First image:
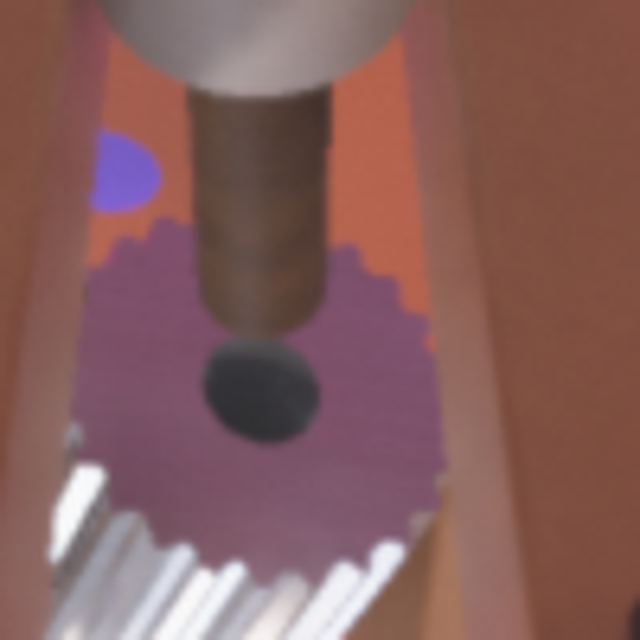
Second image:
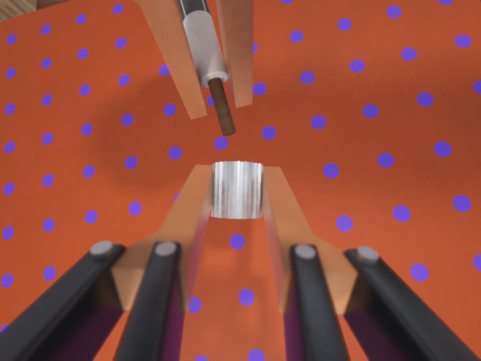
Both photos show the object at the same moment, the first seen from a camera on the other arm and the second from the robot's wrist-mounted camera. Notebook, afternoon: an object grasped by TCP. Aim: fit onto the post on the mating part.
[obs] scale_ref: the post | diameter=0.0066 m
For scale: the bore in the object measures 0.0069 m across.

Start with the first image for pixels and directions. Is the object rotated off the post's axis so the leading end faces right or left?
right
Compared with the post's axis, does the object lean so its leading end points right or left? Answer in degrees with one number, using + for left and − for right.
-17
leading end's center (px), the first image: (261, 388)
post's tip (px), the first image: (262, 281)
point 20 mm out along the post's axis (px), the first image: (265, 461)
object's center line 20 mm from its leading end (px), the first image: (167, 540)
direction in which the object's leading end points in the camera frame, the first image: [0.29, -0.59, -0.76]
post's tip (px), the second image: (229, 133)
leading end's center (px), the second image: (237, 164)
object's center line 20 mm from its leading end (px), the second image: (236, 207)
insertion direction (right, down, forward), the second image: [-0.27, -0.96, 0.04]
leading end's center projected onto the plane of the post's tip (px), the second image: (229, 134)
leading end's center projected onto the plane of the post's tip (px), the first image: (258, 249)
